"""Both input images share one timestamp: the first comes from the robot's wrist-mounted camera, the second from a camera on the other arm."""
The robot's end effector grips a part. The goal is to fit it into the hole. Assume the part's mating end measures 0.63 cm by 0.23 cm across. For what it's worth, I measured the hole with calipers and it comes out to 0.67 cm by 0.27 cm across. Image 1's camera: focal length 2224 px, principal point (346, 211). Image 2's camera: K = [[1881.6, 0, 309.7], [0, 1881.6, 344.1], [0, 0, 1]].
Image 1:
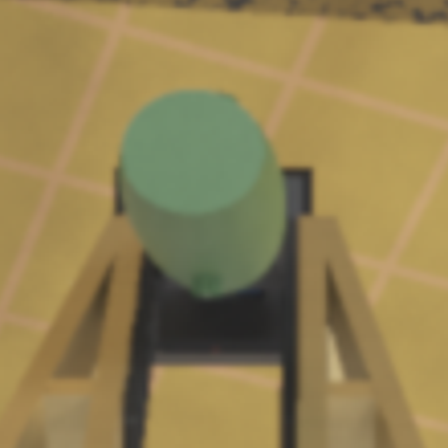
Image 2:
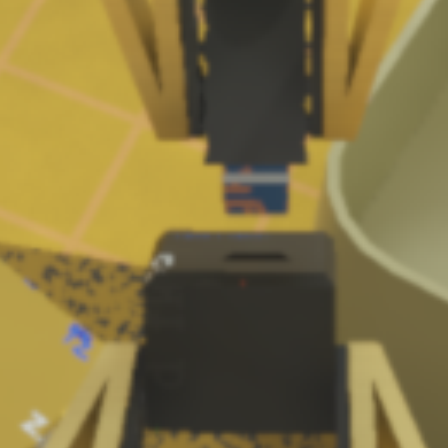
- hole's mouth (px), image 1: (228, 284)
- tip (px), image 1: (226, 278)
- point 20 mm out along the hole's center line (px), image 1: (220, 255)
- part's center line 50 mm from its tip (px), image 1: (202, 185)
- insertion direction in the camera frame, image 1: [-0.02, 0.15, 0.99]
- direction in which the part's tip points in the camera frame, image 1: [-0.02, 0.15, 0.99]
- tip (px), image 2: (256, 211)
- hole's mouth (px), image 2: (256, 256)
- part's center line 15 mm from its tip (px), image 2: (255, 56)
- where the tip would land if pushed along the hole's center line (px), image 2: (256, 256)
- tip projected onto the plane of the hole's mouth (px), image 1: (228, 284)

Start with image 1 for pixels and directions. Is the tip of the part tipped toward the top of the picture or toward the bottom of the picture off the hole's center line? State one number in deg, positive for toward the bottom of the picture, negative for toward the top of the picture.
0
